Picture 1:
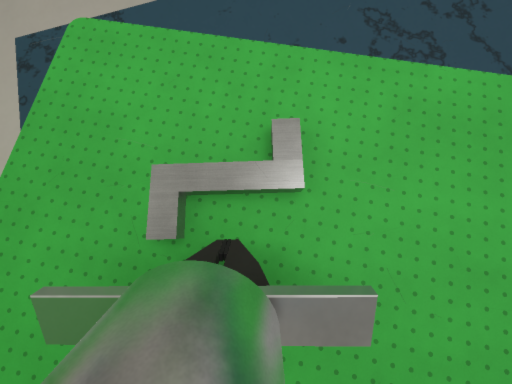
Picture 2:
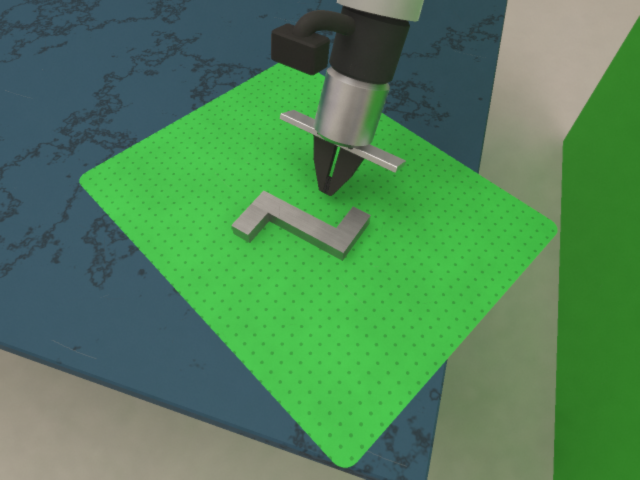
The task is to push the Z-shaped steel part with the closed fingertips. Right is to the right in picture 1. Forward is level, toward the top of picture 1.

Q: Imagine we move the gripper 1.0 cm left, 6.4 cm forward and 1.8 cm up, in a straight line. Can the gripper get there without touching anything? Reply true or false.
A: true
